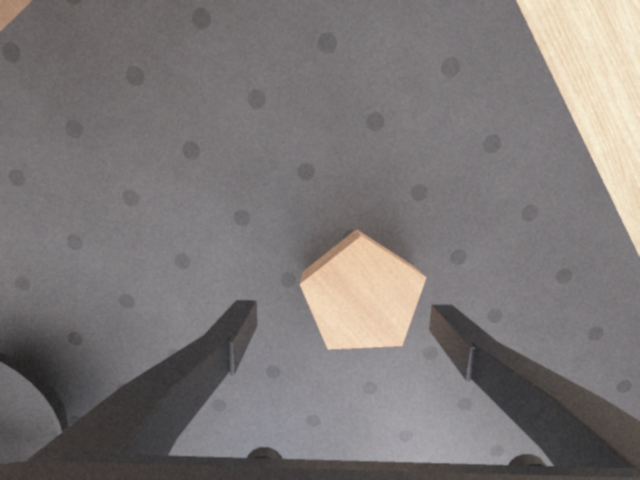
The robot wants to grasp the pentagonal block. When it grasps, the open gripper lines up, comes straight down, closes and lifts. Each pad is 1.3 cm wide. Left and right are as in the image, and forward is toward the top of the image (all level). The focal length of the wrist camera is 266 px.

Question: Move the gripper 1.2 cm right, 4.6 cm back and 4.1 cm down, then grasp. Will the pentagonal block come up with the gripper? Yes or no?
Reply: No

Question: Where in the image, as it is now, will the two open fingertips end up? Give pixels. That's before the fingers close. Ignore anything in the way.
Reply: (295, 350) and (417, 353)

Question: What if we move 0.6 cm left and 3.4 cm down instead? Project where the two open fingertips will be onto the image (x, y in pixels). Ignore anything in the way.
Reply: (262, 285) and (397, 288)
